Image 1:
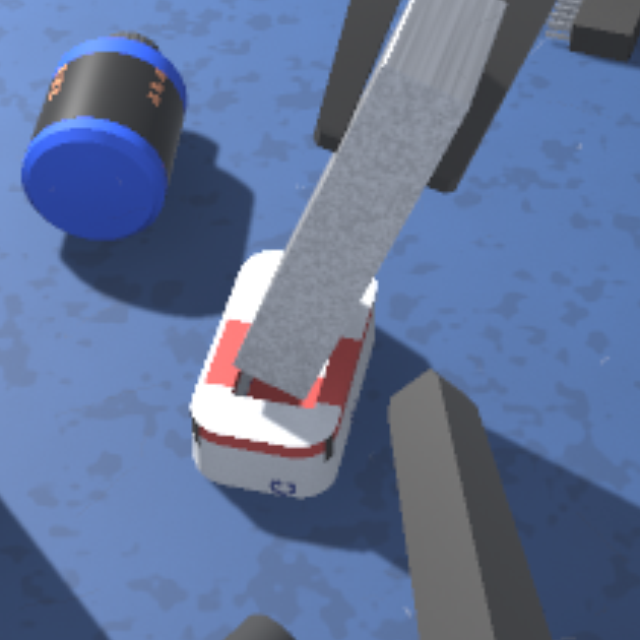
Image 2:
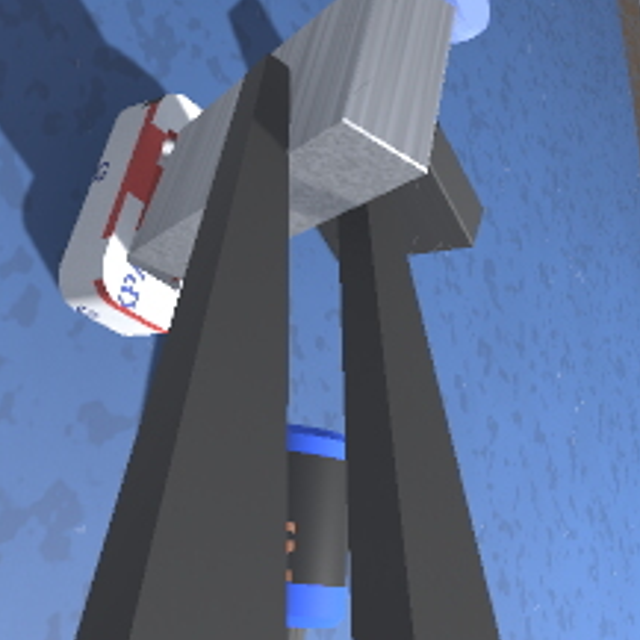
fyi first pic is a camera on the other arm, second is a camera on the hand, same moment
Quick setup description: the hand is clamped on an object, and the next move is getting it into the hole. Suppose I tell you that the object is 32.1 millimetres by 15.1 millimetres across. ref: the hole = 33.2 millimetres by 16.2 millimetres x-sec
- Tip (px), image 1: (291, 329)
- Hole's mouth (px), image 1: (291, 340)
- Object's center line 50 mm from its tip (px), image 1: (387, 147)
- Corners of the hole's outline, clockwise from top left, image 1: (271, 278), (349, 290), (313, 409), (230, 394)
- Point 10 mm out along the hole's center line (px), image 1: (291, 303)
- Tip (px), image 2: (184, 204)
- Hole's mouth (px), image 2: (173, 208)
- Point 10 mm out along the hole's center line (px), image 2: (206, 201)
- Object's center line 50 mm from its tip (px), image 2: (307, 123)
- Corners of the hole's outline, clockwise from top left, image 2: (169, 128), (214, 163), (178, 292), (125, 260)
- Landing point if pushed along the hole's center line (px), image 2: (174, 207)
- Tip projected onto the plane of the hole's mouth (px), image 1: (291, 341)
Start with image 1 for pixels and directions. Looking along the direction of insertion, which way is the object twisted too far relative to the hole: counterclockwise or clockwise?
clockwise
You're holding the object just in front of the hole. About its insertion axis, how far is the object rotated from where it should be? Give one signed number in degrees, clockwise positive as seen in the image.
+3°
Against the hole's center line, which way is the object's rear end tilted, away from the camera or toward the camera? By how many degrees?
Toward, 3°
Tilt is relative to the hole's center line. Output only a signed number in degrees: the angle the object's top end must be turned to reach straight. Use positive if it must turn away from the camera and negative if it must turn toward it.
3
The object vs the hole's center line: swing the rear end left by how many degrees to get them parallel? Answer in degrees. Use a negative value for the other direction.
20
